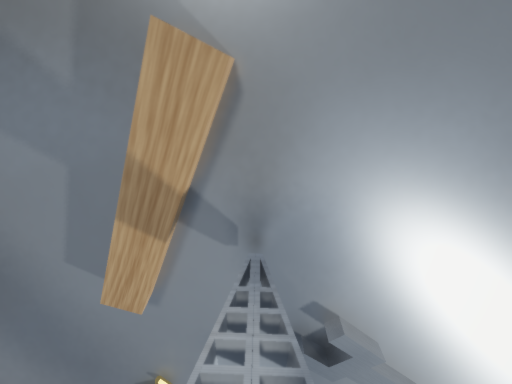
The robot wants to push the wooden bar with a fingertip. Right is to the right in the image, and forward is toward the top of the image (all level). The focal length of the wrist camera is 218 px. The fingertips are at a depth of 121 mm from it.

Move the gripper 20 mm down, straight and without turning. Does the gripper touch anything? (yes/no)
yes

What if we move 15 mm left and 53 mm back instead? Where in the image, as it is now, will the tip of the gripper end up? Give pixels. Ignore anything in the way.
[232, 318]

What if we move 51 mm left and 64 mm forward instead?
[132, 150]
